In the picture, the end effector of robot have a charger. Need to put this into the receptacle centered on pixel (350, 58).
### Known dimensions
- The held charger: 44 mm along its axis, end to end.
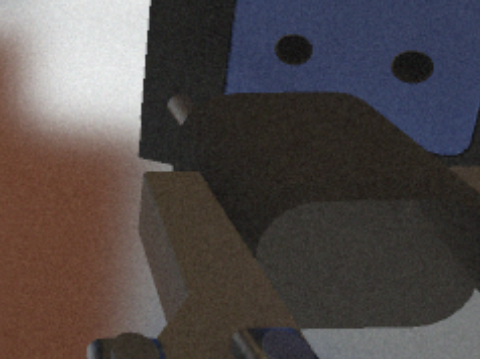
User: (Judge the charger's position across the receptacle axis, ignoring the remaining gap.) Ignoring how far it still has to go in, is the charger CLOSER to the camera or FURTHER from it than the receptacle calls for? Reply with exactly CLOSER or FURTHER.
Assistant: FURTHER
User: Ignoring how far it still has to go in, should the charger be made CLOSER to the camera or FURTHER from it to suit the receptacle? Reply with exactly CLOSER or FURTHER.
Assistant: CLOSER
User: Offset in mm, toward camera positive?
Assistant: -6 mm
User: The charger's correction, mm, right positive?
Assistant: 21 mm
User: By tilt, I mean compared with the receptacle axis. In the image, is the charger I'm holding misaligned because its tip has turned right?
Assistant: No
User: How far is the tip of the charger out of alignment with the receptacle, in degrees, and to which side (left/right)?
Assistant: 25 degrees, left
